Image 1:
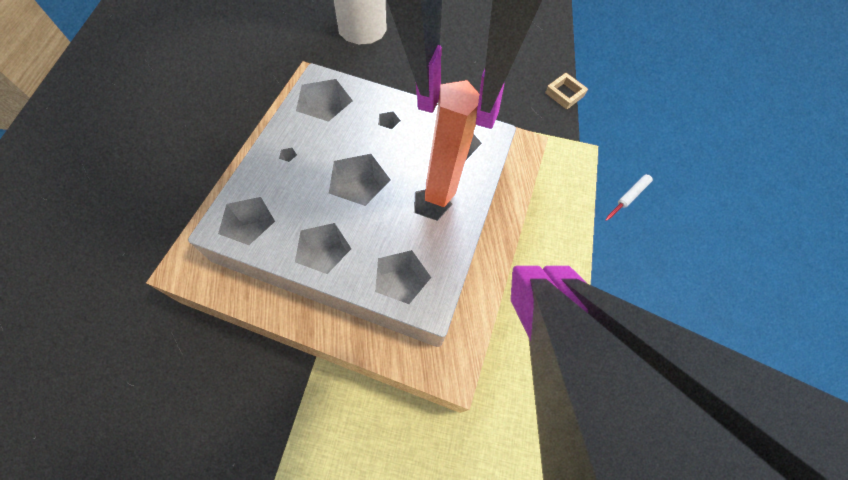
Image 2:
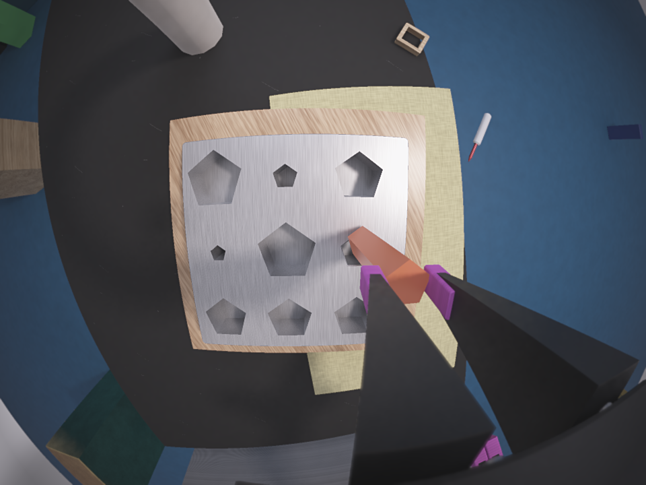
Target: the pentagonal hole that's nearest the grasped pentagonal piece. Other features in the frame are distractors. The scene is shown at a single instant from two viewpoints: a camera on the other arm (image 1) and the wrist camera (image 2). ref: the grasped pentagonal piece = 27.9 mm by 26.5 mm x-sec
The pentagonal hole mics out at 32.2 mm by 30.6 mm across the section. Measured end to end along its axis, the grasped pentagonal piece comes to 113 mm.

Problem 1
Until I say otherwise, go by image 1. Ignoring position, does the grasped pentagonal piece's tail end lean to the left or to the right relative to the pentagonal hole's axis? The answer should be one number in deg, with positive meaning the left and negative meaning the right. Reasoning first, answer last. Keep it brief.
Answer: Tip at (439, 192)
50 mm back along its center line: (446, 158)
If it were straight, that would be at (444, 156)
The difference has a component of 2.3 px to the right
At about 1.34 px/mm, that's 2.3 / 1.34 = 1.7 mm
Its tail end leans asin(1.7 / 50) = 2° that way, so its tip points to the left
So: -2
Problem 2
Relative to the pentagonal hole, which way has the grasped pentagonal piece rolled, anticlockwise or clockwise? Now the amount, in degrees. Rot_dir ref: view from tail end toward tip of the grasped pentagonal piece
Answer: 0°
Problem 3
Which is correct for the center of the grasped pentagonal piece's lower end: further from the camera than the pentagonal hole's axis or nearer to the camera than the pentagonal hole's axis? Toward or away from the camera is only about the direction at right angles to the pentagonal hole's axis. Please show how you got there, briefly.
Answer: Image 1: tip at (439, 192), pentagonal hole at (431, 203)
Image 2: tip at (362, 241), pentagonal hole at (358, 251)
Let g be the gap along the axis, d the offset away from image 1's camera, and s the offset to the right in image 1
s ≈ 5.2 mm
In image 1 it looks 9.6 mm out along the axis: 0.51 g + 0.86 d - 0.01 s = 9.6
In image 2 it looks -5.6 mm out along the axis: 0.3 g - 0.87 d + 0.39 s = -5.6
Solving: g = 2.6 mm, d = 9.7 mm
So: Further
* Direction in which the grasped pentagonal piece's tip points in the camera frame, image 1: [-0.08, 0.41, 0.91]
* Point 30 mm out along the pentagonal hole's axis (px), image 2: (364, 259)
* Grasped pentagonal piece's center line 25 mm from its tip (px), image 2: (368, 247)
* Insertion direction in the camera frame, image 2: [-0.06, -0.23, 0.97]
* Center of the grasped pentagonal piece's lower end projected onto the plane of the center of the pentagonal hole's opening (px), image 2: (361, 240)
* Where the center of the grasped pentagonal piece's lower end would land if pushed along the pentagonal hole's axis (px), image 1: (438, 194)
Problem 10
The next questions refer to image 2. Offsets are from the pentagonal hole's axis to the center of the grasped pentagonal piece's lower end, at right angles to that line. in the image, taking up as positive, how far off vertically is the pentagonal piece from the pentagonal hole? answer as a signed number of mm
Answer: +10.6 mm
